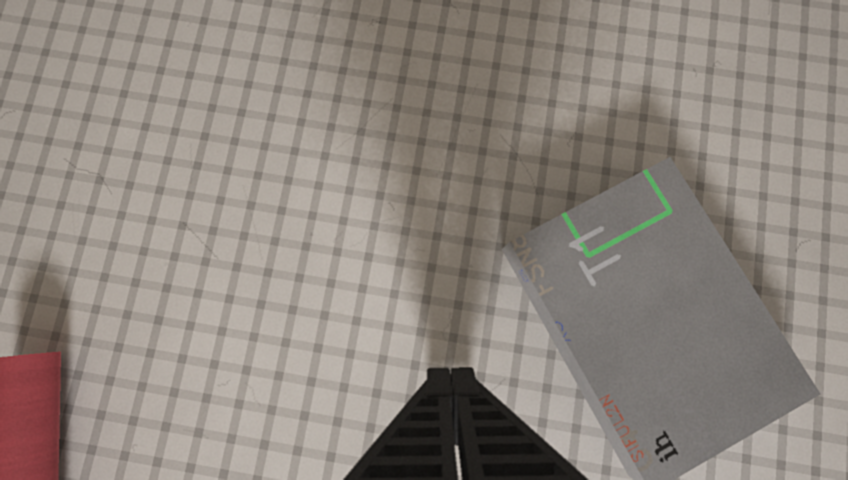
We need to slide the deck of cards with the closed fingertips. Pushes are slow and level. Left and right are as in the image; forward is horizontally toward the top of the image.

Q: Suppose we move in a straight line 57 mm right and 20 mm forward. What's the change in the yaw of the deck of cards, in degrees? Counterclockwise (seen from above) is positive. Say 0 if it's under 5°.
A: 0

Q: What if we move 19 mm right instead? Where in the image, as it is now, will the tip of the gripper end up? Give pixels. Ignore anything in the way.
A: (510, 391)
